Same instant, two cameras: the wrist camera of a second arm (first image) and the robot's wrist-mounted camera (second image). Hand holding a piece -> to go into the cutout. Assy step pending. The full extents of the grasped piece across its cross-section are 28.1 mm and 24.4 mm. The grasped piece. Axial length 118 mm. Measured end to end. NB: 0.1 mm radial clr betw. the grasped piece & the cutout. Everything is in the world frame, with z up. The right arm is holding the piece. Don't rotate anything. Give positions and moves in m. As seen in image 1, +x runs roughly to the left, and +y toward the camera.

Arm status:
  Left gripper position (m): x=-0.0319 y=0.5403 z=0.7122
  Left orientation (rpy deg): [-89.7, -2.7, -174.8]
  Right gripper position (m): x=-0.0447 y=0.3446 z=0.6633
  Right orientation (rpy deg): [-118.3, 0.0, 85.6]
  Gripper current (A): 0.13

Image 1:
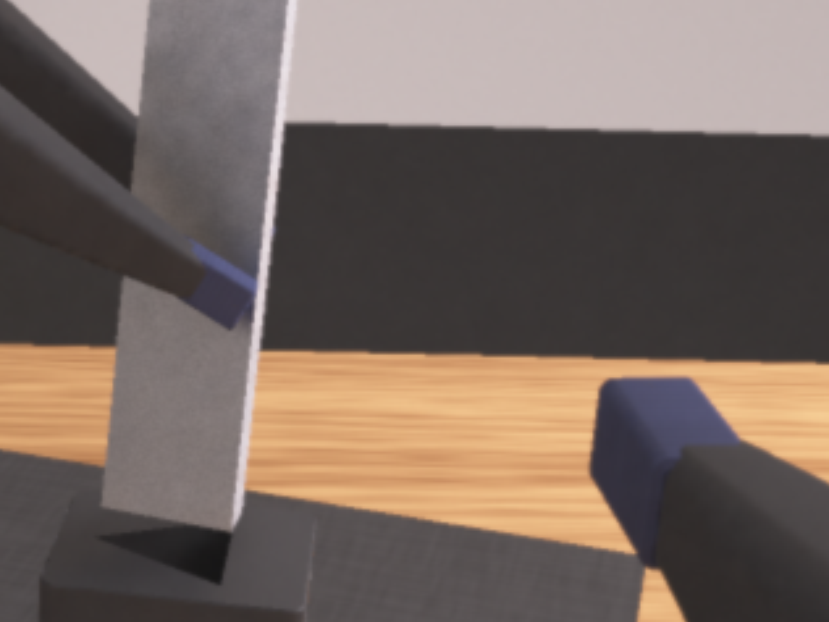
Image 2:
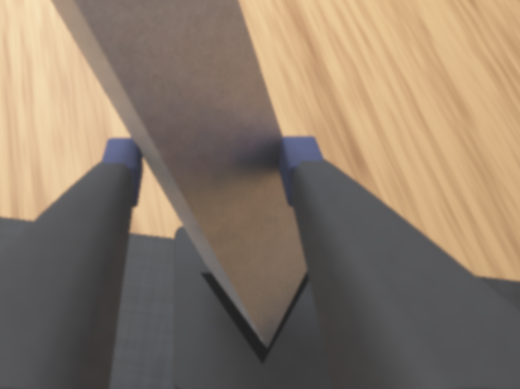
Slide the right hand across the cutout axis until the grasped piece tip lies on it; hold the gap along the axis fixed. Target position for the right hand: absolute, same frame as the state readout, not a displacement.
x=-0.0436 y=0.3439 z=0.6633

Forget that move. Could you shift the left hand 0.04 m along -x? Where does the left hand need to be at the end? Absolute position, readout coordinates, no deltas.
x=-0.0719 y=0.5403 z=0.7122

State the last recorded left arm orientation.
[-89.7, -2.7, -174.8]
